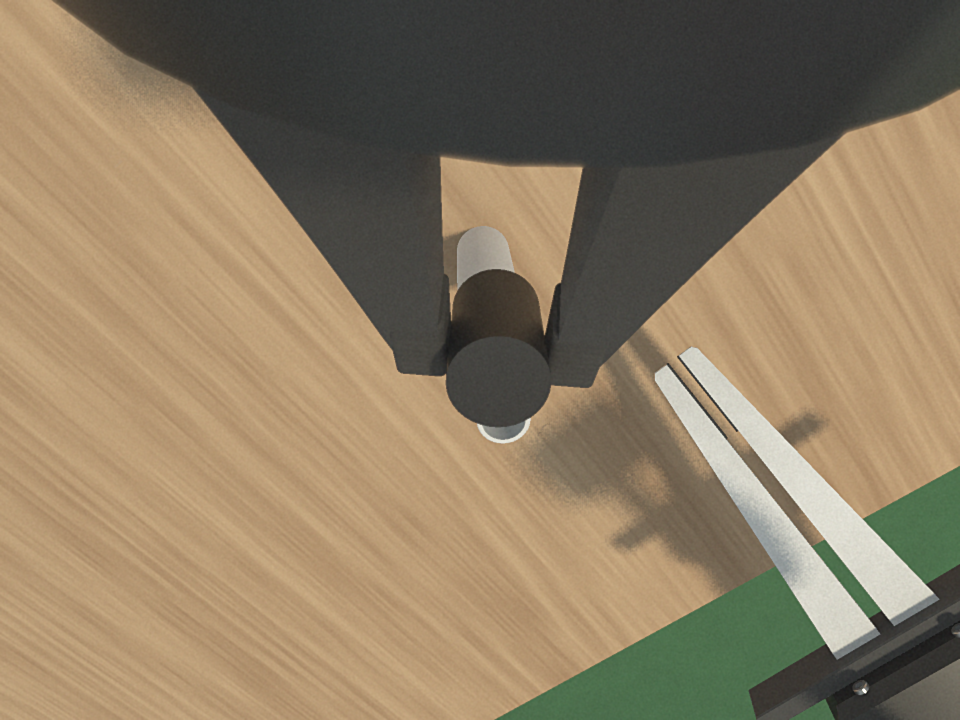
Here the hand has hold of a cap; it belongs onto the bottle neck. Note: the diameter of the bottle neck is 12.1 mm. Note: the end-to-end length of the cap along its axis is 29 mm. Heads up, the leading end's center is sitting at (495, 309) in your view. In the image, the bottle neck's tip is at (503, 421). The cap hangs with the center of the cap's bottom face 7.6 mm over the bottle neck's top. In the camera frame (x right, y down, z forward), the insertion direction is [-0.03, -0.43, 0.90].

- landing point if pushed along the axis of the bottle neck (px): (493, 295)
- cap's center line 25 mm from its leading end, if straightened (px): (503, 365)
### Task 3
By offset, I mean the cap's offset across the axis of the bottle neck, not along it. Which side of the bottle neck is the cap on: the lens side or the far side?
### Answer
the lens side
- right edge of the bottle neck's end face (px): (530, 417)
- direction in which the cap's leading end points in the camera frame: [0.01, -0.48, 0.88]
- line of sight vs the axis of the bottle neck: 30.8°
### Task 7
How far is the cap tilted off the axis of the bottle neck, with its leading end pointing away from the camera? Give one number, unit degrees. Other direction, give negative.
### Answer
-2.9
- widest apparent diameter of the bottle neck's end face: 54 px
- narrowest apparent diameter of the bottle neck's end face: 46 px
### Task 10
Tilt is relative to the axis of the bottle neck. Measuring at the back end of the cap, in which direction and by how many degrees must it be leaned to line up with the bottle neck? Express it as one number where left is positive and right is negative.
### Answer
-2.6°
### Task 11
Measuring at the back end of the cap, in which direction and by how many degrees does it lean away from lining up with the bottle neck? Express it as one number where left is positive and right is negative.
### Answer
+2.6°
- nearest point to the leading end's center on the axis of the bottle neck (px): (505, 439)
